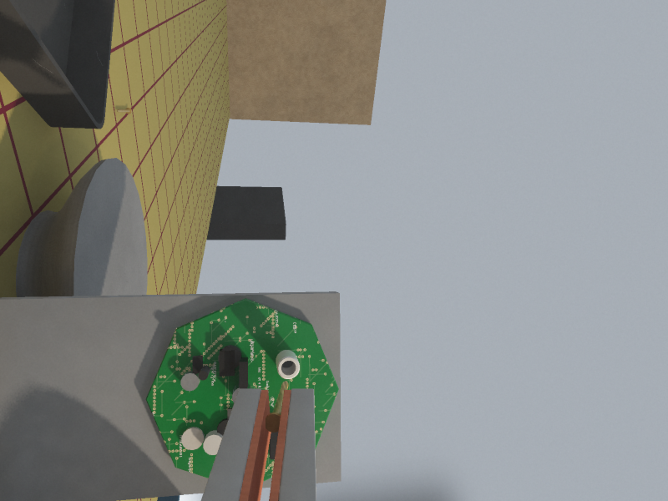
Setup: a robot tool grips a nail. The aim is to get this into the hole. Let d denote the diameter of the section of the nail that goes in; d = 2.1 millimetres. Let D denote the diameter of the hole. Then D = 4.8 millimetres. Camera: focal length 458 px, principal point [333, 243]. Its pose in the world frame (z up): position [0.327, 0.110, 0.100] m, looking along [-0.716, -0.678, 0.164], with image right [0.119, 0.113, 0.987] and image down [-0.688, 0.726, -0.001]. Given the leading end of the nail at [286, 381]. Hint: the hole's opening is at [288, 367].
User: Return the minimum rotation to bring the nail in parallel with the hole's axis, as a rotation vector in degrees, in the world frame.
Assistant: [6, -7, -4]

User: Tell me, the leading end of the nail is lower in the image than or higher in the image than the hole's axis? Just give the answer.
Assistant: lower

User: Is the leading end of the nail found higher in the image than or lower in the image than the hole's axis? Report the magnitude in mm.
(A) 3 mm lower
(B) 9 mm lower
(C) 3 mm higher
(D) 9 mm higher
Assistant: A

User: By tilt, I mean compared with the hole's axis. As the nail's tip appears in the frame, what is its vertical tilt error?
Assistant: Tip tilted up

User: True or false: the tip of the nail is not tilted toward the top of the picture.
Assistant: False

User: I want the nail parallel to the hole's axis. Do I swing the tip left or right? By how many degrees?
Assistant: left, 9°

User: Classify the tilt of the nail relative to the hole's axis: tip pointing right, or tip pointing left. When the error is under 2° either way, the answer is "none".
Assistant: right

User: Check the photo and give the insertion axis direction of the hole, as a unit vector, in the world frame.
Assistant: [-0.75, -0.66, 0.00]

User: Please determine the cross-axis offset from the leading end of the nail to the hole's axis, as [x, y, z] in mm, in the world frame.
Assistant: [2.1, -2.3, 1.0]
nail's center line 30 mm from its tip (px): [273, 422]
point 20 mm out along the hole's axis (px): [293, 384]
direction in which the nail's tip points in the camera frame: [0.00, -0.04, 1.00]
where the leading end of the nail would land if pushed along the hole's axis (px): [285, 377]
